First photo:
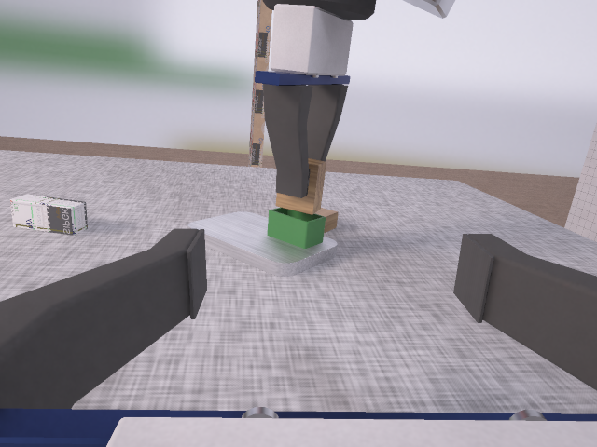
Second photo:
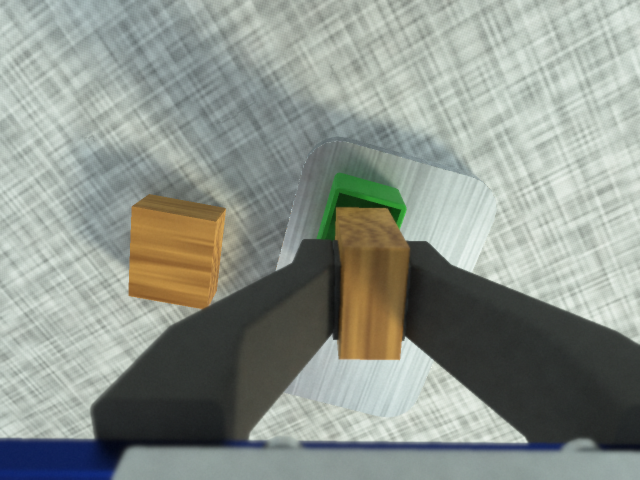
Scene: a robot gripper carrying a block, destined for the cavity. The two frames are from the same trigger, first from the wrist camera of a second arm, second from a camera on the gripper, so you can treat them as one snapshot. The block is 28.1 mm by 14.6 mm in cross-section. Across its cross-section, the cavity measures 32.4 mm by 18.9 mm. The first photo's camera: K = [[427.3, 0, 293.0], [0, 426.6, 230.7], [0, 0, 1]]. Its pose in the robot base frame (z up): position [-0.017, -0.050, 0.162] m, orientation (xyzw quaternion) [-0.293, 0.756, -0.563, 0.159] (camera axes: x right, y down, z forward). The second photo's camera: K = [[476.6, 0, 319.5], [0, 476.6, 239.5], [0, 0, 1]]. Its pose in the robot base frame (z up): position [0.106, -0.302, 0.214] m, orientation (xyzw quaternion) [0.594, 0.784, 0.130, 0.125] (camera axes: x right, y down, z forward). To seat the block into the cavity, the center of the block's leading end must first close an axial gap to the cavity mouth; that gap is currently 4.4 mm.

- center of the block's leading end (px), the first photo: [298, 208]
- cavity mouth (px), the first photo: [297, 213]
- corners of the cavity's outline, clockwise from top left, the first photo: [271, 210], [287, 206], [323, 216], [307, 221]
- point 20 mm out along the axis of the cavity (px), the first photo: [299, 185]
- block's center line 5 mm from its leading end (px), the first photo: [298, 201]
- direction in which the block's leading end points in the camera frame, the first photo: [-0.10, 0.92, 0.37]
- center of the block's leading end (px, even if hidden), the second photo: [359, 253]
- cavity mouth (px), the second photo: [354, 250]
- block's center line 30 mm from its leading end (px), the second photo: [370, 298]
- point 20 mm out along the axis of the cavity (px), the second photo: [356, 278]
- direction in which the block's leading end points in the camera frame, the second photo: [-0.01, -0.32, 0.95]
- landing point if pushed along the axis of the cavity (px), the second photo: [358, 248]
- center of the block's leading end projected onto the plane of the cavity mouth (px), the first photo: [297, 214]
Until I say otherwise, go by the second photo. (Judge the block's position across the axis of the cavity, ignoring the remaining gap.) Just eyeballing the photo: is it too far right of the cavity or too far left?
It's too far right.
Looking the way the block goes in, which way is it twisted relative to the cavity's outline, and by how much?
Counterclockwise, 14°
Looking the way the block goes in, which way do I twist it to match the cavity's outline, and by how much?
Clockwise, 14°
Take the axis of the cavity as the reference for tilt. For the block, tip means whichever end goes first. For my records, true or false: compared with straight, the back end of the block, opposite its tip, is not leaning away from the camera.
True
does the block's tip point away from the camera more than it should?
yes
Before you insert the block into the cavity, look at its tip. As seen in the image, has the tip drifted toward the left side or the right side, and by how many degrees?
The left side, 3 degrees
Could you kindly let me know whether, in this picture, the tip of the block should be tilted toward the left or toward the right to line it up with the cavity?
The tip should be tilted toward the right.
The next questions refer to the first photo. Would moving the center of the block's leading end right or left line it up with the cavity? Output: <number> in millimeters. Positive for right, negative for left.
0
